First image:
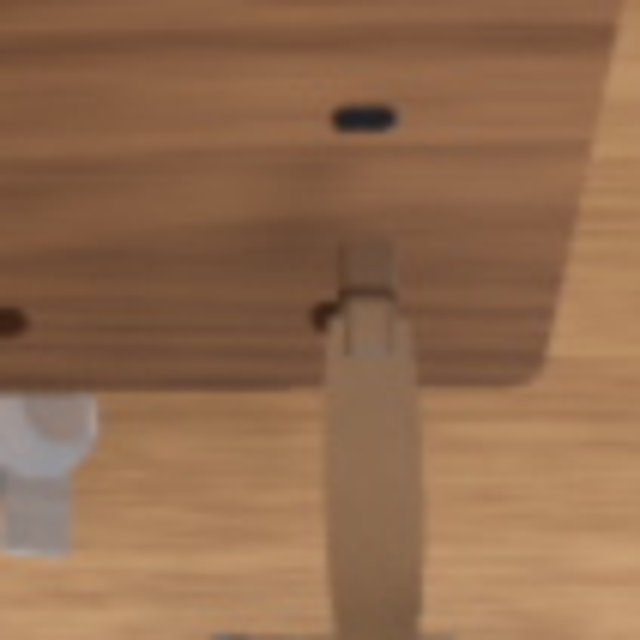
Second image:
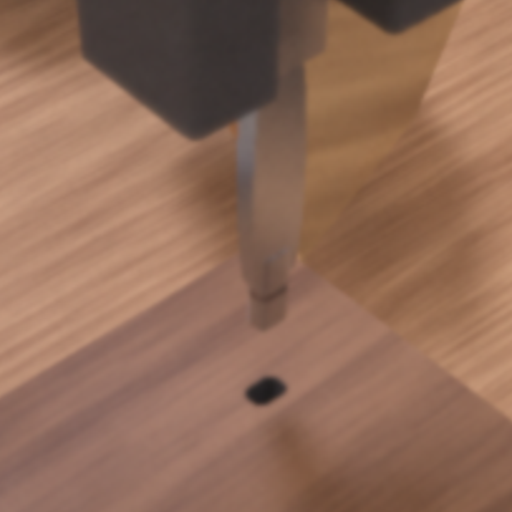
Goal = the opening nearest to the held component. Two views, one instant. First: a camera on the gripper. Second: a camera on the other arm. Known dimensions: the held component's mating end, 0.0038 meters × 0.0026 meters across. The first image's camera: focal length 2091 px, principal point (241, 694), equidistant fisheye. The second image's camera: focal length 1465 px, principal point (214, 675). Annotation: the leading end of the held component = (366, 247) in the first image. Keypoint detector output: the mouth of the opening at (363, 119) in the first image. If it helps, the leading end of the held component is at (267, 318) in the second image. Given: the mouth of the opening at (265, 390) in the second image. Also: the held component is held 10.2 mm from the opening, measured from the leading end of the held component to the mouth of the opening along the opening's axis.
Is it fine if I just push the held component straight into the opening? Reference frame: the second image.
Yes. It's lined up and straight, so guide it straight in.
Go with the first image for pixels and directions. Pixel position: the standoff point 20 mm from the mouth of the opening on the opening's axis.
(372, 376)
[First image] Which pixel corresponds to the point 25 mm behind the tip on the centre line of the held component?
(376, 598)
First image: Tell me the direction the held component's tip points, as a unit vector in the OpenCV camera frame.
[0.00, -0.95, 0.33]
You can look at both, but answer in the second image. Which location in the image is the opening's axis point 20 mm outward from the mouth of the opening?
(269, 238)
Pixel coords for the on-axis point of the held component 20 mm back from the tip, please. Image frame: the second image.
(272, 146)
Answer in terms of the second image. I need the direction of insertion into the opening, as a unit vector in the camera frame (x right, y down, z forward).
[0.01, 0.54, 0.84]
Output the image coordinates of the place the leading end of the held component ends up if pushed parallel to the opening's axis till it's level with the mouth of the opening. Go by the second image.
(265, 392)
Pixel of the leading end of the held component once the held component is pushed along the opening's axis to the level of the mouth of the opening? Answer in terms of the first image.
(362, 121)
